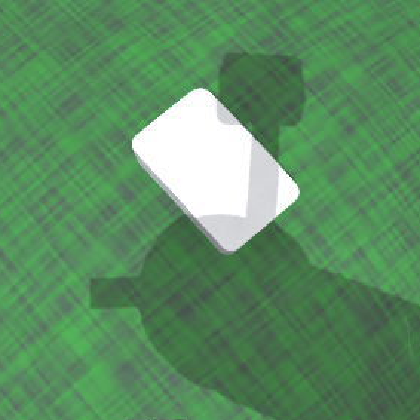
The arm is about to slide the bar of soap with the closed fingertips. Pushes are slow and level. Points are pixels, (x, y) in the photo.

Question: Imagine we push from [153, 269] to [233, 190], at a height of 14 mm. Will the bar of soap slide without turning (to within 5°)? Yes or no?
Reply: No
